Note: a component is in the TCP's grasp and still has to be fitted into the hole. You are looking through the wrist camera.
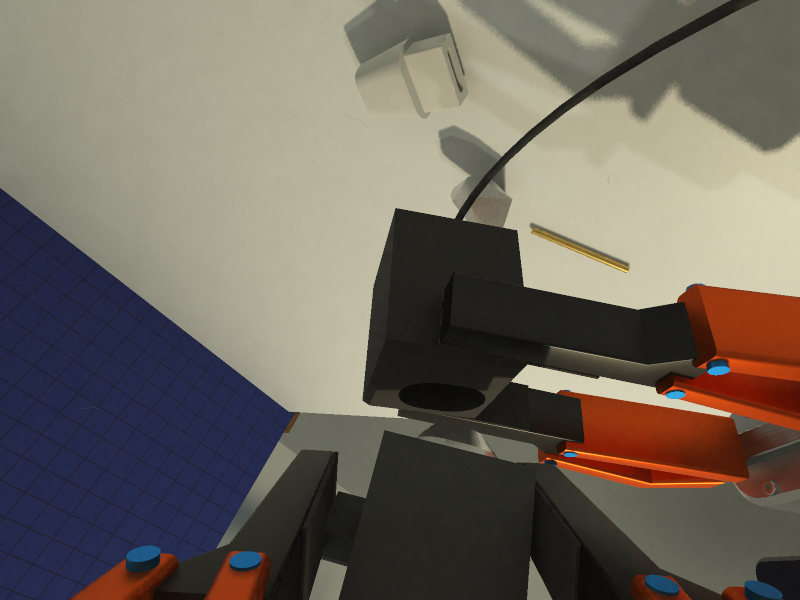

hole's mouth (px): [441, 398]
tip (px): [457, 434]
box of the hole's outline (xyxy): [398, 383, 485, 411]
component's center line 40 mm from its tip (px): [428, 595]
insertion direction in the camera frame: [0.05, -0.83, 0.56]
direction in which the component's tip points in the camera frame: [0.23, -0.78, 0.58]
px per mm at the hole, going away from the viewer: 1.3
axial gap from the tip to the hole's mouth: 12.8 mm
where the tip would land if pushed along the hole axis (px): [456, 391]
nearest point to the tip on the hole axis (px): [441, 439]
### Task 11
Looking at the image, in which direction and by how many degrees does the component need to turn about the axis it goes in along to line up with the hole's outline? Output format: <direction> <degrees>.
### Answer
clockwise 10
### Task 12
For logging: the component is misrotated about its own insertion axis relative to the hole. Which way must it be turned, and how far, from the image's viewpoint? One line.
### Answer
clockwise 10 degrees
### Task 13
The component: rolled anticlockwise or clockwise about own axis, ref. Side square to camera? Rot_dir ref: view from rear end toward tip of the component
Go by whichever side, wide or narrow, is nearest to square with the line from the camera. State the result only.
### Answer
clockwise
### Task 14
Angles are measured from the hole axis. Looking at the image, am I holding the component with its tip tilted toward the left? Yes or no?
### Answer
No
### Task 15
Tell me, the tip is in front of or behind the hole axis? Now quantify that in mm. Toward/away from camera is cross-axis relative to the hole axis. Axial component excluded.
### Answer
in front, 4.8 mm
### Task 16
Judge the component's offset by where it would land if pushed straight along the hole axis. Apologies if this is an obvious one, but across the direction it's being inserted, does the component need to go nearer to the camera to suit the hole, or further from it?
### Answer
further
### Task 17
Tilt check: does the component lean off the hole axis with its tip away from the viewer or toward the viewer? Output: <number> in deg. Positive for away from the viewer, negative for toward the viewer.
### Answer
+4
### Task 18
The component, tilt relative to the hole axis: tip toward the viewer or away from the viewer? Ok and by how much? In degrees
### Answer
away, 4 degrees
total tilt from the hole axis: 11 degrees
